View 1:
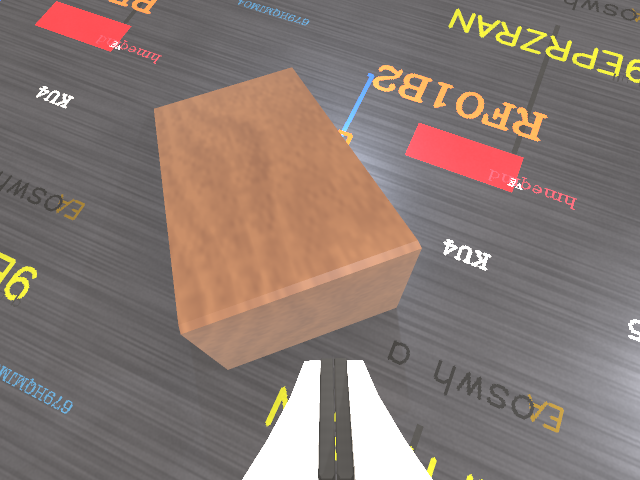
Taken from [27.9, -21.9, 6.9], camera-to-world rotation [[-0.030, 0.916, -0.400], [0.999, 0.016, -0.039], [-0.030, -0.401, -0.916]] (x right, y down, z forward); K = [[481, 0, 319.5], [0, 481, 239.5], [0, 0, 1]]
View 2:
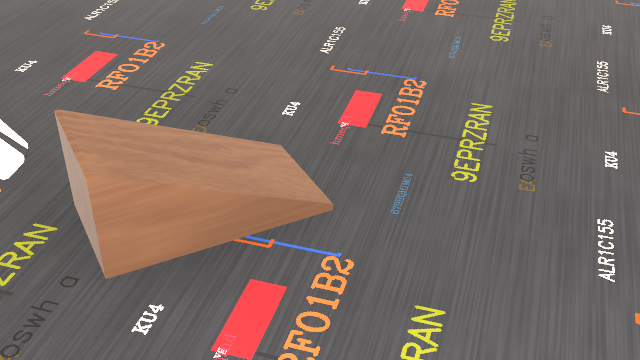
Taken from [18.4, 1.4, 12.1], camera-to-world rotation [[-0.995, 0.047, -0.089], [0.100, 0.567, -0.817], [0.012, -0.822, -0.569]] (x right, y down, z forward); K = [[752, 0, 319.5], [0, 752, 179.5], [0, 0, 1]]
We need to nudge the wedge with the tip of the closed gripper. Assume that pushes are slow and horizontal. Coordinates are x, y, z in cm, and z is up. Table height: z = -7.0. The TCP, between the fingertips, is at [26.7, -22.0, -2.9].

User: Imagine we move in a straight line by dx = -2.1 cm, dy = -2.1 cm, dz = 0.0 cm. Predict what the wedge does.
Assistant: It slides, and turns clockwise by about 10° (seen from above).

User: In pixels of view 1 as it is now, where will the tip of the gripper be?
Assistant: [238, 279]

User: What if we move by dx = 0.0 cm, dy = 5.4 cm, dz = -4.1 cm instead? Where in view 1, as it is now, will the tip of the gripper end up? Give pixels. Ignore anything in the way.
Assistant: [535, 406]

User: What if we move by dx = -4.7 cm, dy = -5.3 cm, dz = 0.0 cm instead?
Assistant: [115, 171]

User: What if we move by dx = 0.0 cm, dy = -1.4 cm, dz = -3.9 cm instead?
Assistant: [284, 398]

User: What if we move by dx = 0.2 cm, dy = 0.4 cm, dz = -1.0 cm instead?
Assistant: [352, 395]
